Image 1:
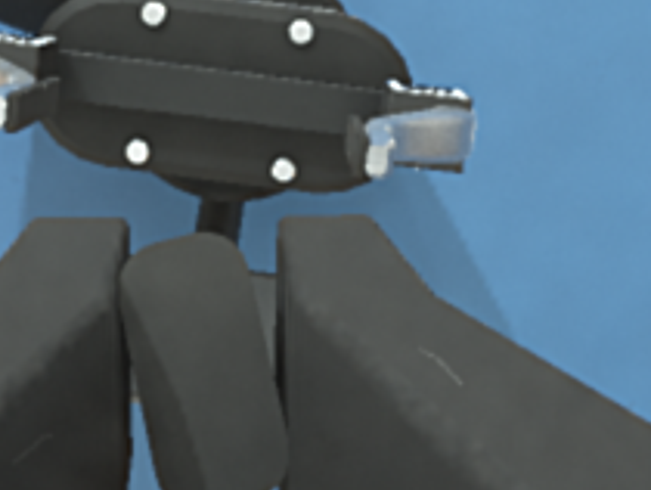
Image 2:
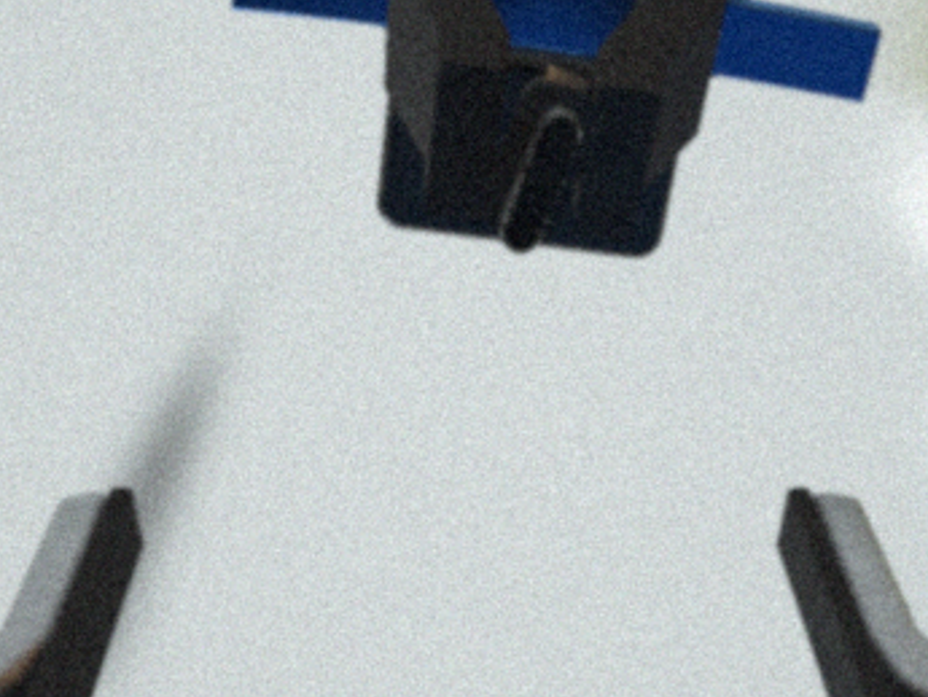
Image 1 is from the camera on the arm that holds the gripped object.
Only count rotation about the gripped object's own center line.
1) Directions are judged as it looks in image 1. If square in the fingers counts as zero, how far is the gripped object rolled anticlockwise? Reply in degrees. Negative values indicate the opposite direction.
+13

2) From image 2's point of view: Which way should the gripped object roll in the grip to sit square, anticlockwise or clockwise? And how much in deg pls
13 degrees anticlockwise

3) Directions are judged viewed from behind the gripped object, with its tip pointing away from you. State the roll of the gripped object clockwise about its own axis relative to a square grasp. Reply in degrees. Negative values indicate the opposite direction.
-13
